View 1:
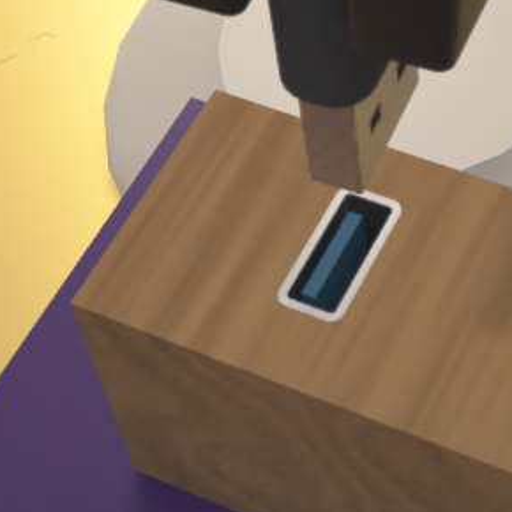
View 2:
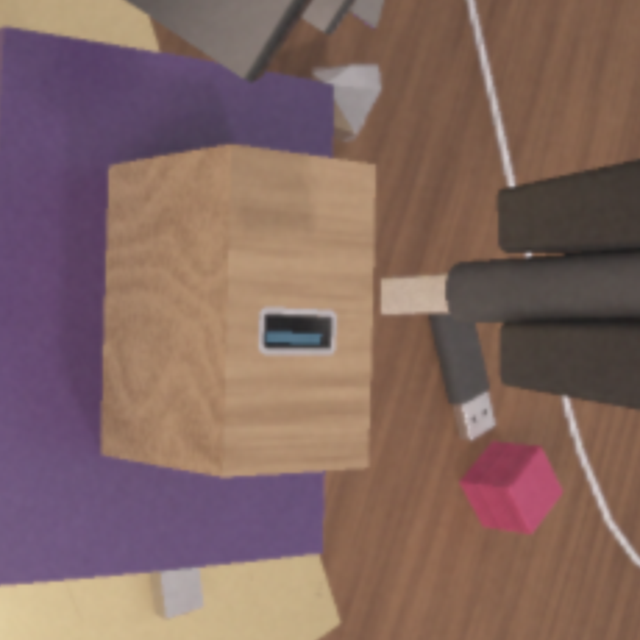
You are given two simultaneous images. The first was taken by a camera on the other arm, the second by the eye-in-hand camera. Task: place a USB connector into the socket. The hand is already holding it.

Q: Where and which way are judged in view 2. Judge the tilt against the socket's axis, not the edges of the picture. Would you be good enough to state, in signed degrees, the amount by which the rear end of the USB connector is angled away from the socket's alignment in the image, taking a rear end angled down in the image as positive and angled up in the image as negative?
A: -1.7°
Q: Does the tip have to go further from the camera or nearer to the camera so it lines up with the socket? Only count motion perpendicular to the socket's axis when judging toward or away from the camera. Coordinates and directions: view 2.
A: Nearer
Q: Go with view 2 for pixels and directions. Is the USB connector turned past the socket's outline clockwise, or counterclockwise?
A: counterclockwise
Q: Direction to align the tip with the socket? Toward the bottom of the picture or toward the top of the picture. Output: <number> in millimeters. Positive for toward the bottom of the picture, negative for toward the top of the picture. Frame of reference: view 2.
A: 4.8
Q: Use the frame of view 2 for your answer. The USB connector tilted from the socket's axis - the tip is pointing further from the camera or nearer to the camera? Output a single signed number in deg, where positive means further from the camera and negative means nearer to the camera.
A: -1.1
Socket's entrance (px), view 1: (340, 252)
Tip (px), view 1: (365, 129)
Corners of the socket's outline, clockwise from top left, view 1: (346, 192), (394, 208), (333, 315), (284, 297)
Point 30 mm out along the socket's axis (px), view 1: (305, 25)
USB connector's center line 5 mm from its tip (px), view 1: (361, 90)
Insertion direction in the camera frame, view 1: [0.04, 0.62, 0.78]
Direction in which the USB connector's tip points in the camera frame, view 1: [0.02, 0.60, 0.80]
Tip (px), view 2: (413, 295)
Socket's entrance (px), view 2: (298, 331)
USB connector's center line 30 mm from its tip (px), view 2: (607, 285)
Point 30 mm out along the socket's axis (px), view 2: (457, 335)
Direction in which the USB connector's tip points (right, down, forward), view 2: [-0.62, 0.04, 0.78]
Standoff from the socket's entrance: 21.1 mm
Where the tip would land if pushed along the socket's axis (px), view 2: (305, 297)
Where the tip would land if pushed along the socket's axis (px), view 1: (384, 279)
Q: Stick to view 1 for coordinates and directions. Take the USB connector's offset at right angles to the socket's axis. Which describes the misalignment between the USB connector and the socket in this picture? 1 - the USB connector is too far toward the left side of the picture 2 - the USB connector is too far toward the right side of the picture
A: 2
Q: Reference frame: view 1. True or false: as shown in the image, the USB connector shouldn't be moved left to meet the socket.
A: False
